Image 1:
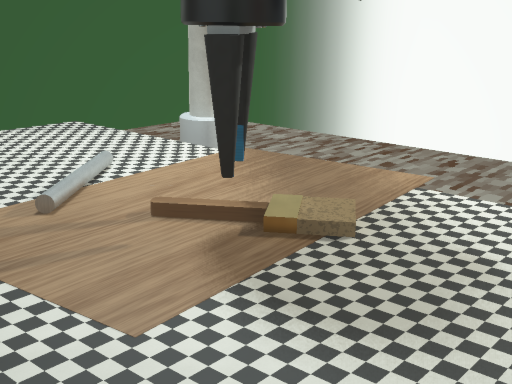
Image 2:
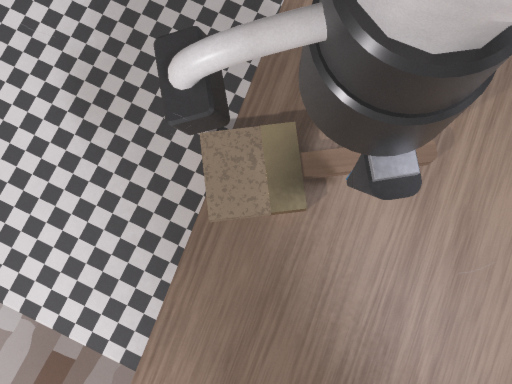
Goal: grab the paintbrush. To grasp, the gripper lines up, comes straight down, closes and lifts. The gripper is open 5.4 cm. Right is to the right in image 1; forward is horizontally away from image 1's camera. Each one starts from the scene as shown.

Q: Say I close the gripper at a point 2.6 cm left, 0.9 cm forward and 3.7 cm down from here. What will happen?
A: It's held firmly, and lifts cleanly.

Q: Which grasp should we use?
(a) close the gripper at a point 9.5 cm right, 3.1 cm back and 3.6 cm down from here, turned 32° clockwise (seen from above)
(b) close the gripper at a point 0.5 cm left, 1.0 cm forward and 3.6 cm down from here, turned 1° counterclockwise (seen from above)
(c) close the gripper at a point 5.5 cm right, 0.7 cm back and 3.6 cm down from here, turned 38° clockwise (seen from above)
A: (b)
